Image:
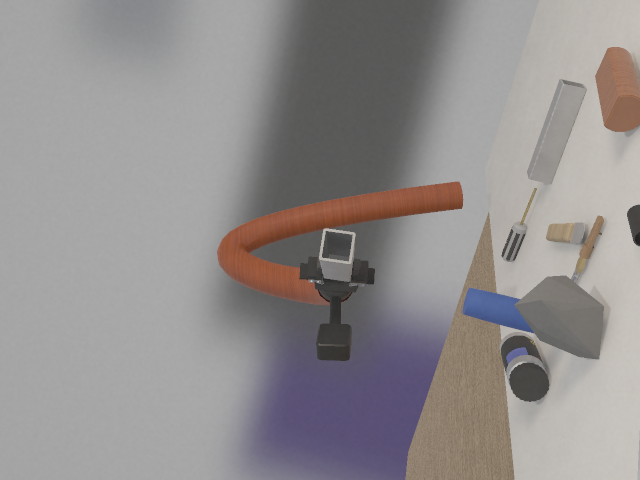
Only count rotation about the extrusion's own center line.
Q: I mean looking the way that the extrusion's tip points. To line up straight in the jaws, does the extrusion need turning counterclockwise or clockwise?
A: Clockwise

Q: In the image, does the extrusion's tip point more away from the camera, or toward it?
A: Toward
